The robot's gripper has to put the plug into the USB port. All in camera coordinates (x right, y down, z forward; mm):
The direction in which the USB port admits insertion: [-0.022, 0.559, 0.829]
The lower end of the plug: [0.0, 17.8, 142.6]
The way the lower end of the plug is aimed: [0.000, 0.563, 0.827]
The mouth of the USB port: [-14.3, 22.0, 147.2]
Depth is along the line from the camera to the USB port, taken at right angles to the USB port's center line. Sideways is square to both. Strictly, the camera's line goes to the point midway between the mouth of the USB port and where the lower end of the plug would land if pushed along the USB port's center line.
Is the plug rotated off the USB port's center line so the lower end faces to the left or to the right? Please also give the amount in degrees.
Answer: 1.2° right
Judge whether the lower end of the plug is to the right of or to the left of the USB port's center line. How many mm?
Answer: 14.2 mm right
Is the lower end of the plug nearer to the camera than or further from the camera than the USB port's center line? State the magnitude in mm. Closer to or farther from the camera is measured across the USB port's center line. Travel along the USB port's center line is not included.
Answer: 0.0 mm
